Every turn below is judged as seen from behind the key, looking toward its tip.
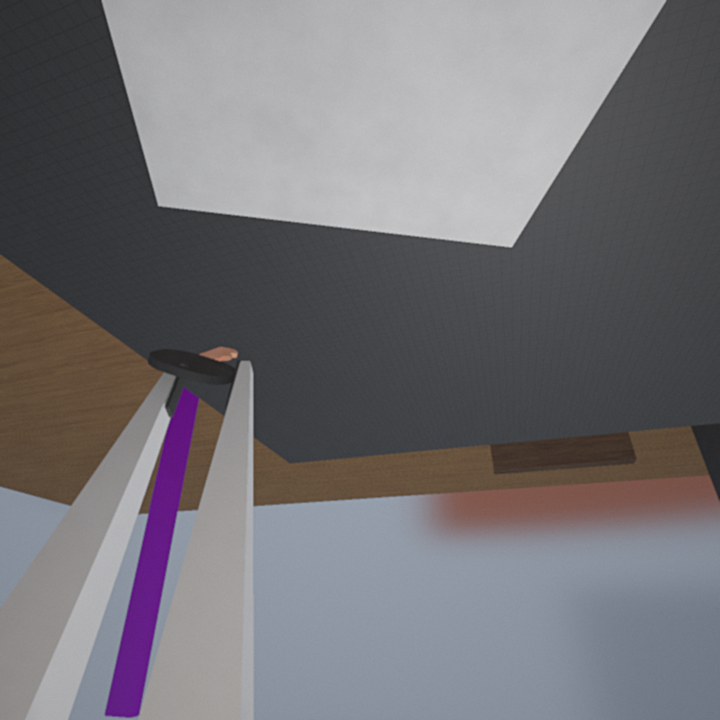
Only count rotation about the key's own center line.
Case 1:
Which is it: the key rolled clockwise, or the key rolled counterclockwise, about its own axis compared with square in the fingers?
Clockwise
